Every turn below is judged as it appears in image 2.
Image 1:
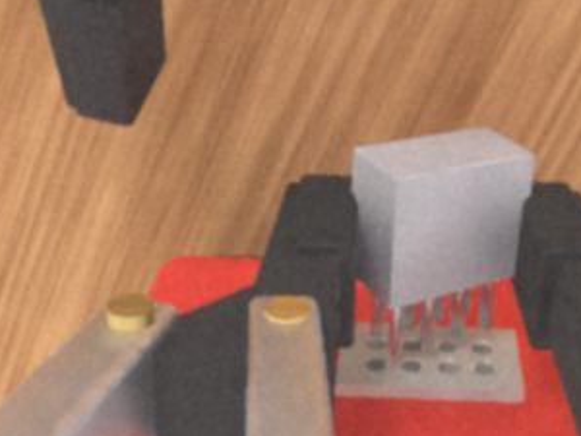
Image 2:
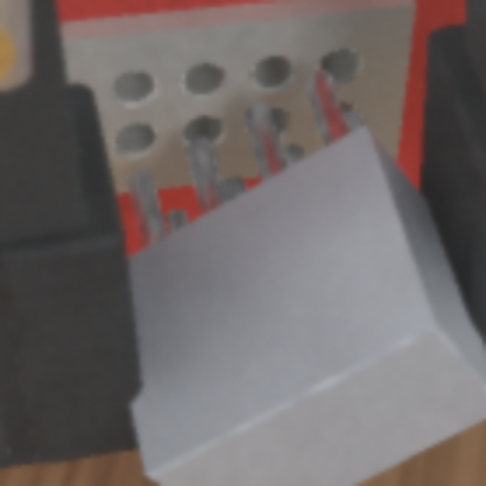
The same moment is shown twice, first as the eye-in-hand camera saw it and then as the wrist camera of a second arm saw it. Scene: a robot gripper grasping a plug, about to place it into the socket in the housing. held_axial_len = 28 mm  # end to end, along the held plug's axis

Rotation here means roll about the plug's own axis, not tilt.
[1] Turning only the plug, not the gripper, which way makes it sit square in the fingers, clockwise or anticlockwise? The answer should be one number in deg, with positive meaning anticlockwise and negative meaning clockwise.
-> -28
